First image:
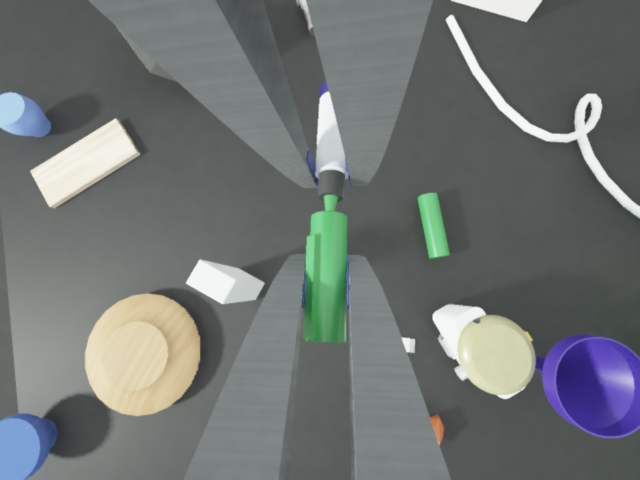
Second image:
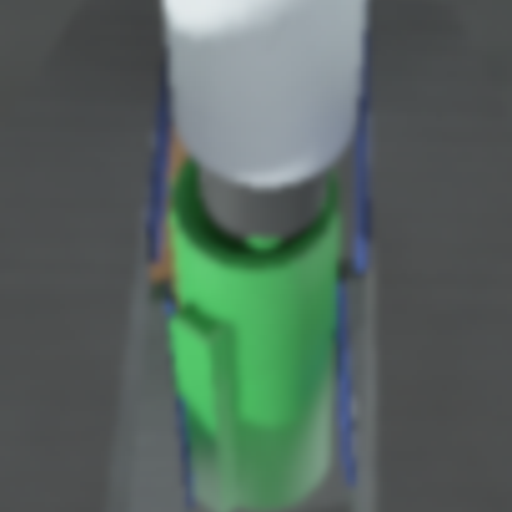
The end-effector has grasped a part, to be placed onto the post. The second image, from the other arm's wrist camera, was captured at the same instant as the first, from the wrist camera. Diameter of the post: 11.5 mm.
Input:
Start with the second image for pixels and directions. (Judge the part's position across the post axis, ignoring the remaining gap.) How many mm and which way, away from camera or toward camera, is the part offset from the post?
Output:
4.0 mm away from the camera.
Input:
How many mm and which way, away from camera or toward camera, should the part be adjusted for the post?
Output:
4.0 mm toward the camera.
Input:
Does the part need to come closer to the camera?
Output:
Yes.
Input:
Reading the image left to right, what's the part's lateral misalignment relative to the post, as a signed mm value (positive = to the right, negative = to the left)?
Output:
-0.9 mm
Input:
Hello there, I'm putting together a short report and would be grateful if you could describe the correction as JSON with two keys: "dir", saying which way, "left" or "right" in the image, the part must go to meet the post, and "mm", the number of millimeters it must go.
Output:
{"dir": "right", "mm": 0.9}
